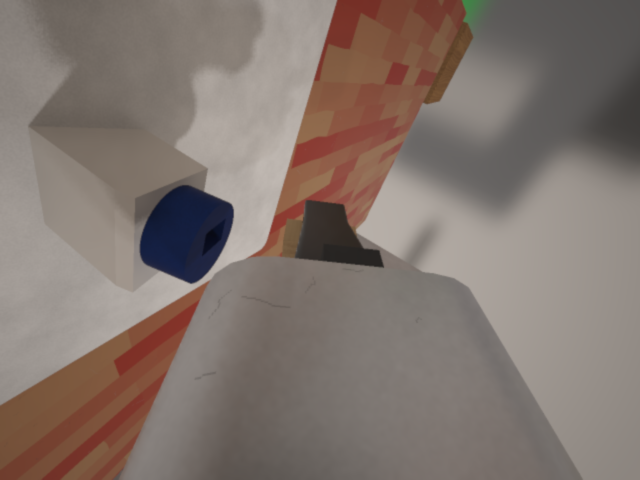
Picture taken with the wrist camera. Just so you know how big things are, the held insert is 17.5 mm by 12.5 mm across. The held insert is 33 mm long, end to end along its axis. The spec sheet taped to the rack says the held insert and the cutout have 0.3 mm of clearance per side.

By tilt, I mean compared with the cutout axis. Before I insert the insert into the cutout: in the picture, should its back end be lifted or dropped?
Dropped
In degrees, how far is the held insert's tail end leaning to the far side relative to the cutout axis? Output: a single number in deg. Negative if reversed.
2
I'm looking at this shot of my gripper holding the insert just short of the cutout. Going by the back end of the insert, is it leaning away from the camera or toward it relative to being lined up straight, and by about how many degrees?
Away from the camera, 2°
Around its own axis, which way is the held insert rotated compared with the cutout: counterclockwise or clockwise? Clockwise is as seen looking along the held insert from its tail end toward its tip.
Counterclockwise
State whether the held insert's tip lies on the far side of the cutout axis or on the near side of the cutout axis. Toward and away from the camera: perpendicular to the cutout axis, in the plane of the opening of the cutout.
Near side
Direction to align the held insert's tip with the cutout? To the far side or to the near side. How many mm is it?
6 mm to the far side
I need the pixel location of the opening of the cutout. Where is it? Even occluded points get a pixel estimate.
[214, 236]
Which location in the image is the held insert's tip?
[284, 239]
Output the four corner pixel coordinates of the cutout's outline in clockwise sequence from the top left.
[205, 233], [226, 217], [221, 239], [201, 257]
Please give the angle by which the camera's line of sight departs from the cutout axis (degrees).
71
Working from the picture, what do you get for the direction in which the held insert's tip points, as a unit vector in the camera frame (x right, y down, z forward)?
[-0.99, -0.11, -0.08]
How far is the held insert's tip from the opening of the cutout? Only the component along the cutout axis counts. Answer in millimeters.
32 mm
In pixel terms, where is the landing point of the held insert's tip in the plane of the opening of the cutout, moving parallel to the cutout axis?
[221, 212]
